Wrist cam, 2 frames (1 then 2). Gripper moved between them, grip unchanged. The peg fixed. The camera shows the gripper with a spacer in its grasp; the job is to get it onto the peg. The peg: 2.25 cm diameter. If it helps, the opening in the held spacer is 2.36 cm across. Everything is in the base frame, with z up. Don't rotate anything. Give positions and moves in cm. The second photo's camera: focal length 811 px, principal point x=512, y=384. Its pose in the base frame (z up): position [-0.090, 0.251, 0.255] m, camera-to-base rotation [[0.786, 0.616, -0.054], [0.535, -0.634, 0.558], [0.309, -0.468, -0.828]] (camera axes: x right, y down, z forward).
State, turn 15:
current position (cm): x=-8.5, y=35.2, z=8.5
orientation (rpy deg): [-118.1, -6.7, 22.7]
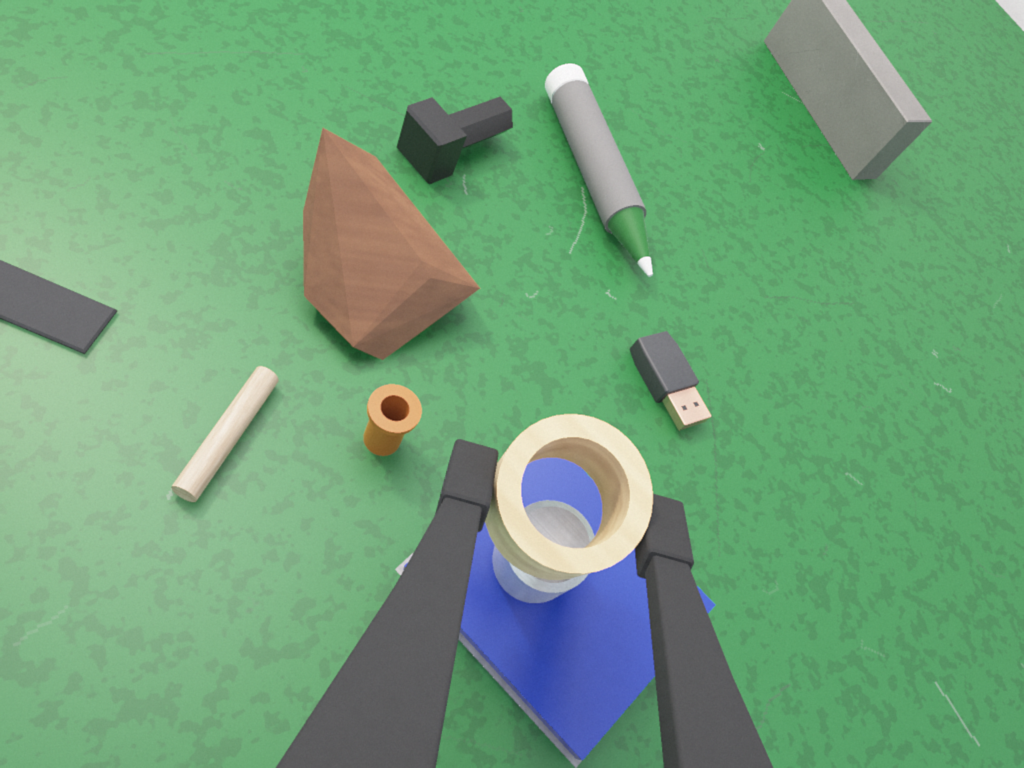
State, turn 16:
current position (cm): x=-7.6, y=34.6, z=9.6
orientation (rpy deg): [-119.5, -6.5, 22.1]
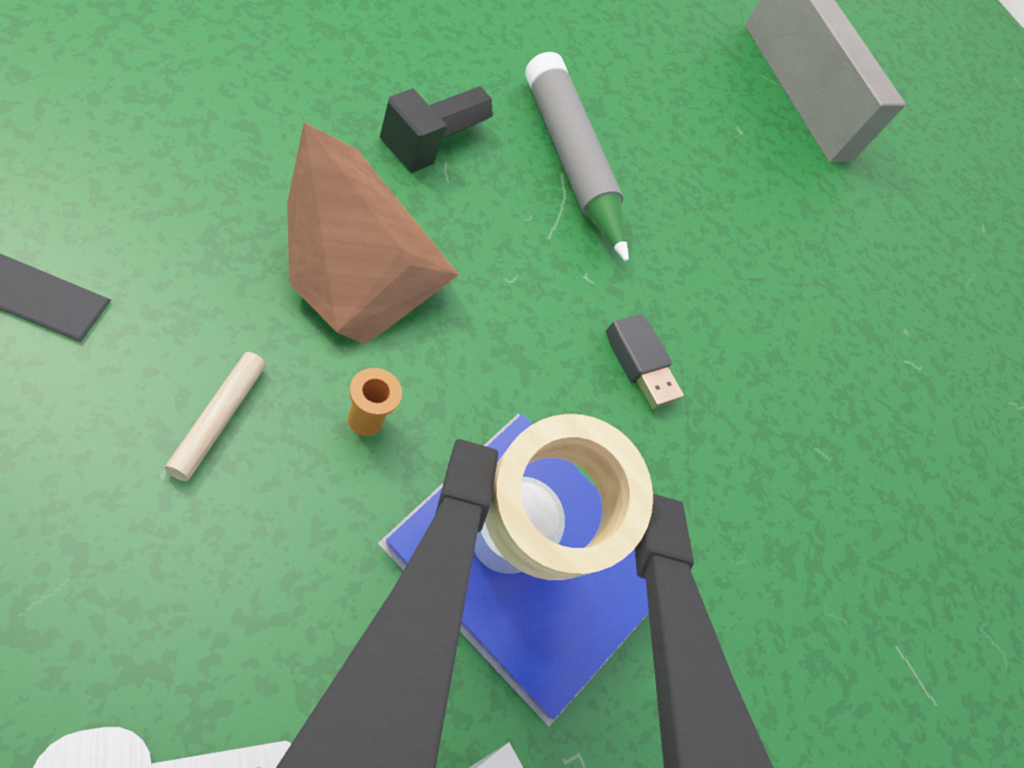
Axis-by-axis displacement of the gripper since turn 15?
x=0.9, y=-0.6, z=1.1

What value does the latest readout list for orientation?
[-119.5, -6.5, 22.1]

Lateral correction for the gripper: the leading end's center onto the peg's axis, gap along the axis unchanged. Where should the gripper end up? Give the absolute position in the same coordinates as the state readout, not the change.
x=-8.0, y=34.4, z=9.6

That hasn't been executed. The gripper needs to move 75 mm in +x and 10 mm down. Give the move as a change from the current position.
x=7.5, y=0.0, z=-1.0
